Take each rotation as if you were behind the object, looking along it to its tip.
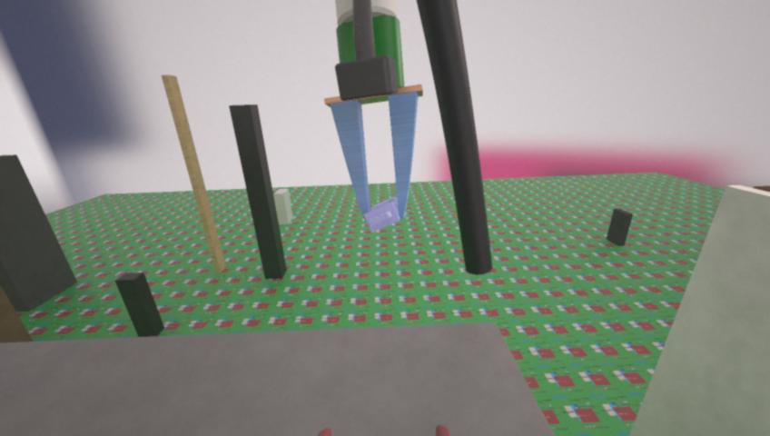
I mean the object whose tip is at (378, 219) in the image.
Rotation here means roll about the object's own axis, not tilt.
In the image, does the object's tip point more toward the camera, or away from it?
toward
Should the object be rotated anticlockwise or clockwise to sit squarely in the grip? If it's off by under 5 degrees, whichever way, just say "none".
anticlockwise
